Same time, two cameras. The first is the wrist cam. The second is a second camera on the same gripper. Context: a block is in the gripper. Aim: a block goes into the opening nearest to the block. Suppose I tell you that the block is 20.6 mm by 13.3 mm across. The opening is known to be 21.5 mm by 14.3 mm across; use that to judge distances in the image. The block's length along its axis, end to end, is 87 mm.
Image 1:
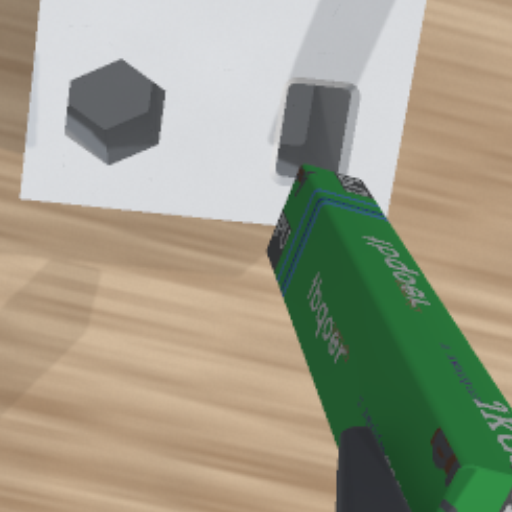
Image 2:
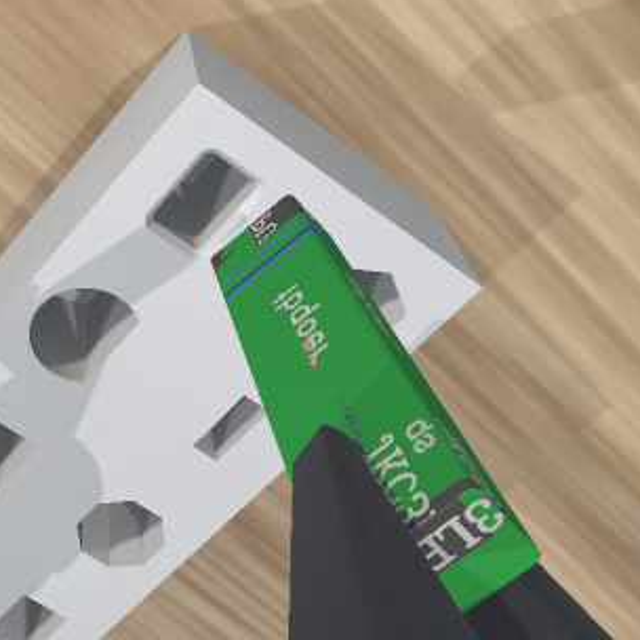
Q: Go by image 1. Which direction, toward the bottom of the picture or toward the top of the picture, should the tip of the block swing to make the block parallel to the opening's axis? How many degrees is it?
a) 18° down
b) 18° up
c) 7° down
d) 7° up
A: c
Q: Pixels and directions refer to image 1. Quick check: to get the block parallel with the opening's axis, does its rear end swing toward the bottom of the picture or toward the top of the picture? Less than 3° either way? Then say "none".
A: up
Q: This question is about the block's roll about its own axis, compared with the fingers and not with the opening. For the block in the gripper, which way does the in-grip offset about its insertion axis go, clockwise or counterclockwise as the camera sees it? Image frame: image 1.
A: clockwise
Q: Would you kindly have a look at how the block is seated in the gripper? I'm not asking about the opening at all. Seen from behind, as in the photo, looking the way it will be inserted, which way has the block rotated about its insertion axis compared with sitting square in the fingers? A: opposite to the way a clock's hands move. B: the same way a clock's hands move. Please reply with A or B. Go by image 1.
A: B
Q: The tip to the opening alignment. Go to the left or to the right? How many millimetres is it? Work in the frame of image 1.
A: right, 6.2 mm
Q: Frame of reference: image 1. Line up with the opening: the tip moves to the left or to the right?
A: right
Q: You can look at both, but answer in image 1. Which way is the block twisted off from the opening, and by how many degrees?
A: Clockwise, 10°
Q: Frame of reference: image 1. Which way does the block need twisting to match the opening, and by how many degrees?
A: Counterclockwise, 10°
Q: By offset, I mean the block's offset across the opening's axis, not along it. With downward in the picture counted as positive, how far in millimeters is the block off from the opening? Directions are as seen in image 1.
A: +9.9 mm
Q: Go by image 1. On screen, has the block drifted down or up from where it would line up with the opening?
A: Down
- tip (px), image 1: [314, 217]
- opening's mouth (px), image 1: [314, 134]
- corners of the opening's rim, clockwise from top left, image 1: [290, 83], [354, 90], [338, 184], [275, 177]
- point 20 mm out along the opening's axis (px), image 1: [337, 157]
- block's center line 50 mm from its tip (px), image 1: [386, 362]
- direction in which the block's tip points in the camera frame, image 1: [-0.02, -0.32, 0.95]
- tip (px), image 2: [270, 248]
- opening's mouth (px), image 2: [204, 204]
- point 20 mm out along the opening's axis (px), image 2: [212, 250]
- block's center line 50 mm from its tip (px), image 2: [342, 390]
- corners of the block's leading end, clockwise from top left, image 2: [207, 259], [289, 191], [333, 237], [251, 303]
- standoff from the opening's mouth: 28.3 mm
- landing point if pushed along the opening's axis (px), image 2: [252, 183]
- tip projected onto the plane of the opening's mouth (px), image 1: [285, 177]
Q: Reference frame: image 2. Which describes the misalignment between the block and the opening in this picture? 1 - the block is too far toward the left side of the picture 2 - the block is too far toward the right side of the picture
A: 2
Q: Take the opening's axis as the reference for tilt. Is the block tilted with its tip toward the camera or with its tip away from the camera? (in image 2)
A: It's tilted 5° with its tip away from the camera.
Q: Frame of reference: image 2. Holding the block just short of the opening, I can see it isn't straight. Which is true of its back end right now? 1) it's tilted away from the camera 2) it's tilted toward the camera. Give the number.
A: 2
